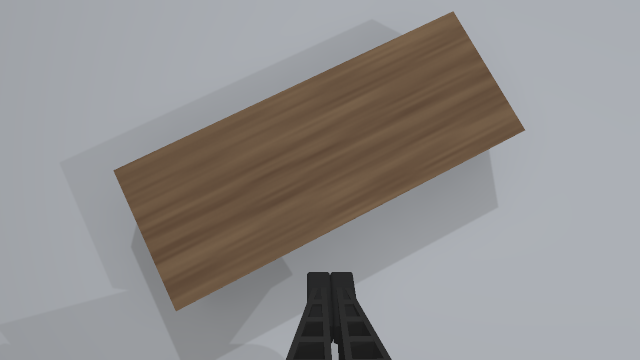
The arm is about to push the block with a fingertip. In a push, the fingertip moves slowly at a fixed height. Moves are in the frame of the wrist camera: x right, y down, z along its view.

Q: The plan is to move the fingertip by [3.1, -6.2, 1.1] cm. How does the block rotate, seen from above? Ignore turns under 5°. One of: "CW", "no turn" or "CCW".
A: CCW
